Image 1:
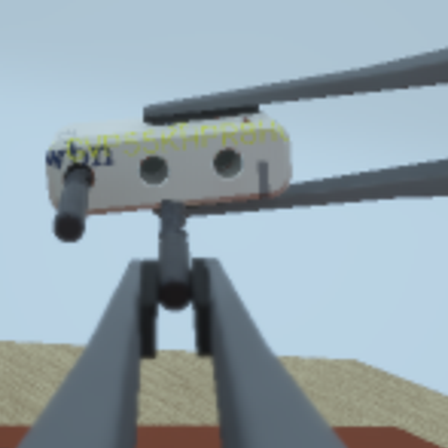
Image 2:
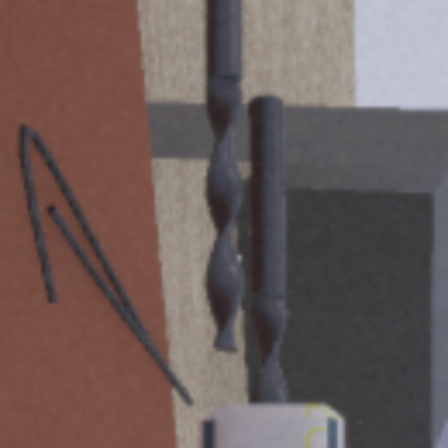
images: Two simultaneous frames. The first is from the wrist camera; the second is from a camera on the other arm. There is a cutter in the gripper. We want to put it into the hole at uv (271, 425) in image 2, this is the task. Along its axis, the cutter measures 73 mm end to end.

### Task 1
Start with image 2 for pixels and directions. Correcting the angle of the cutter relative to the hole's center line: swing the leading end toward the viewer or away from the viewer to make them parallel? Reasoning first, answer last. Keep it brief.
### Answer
Leading end at (225,349)
50 mm back along its center line: (223,18)
If it were straight, that would be at (220,11)
The difference has a component of 6.7 px away from the viewer
At about 2.83 px/mm, that's 6.7 / 2.83 = 2.4 mm
Its back end leans asin(2.4 / 50) = 3° that way, so its leading end points toward the viewer
=> away
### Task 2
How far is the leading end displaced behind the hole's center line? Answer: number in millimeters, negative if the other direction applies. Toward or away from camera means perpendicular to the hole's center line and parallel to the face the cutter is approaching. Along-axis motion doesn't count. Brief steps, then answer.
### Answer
Leading end at (225,349), hole at (271,425)
Gap along the axis ≈ 10.7 mm
Pushed straight in, it lands at (226,424)
Its miss has a component of 1.7 px toward the viewer
Scale that way ≈ 0.58 px/mm
Offset = 1.7 / 0.58 = 2.9 mm
=> -2.9
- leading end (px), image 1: (172,206)
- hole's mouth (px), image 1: (154,171)
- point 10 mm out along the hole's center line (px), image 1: (155,178)
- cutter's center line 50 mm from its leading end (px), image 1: (174,259)
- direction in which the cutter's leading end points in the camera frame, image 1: [-0.06, -0.19, 0.98]
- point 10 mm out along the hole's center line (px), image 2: (270,357)
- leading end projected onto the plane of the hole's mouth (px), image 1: (170,197)
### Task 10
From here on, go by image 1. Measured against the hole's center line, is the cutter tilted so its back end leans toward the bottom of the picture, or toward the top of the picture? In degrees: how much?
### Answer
0 degrees
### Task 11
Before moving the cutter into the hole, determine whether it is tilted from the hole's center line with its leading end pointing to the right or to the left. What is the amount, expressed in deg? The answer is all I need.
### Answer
right, 3 degrees
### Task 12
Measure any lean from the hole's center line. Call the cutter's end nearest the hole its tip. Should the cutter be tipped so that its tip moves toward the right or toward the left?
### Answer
Its tip should move toward the left.
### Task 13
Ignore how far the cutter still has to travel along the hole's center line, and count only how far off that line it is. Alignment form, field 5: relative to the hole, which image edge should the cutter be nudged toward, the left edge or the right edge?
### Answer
Left edge
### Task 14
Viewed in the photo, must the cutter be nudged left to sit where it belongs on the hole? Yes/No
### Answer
Yes
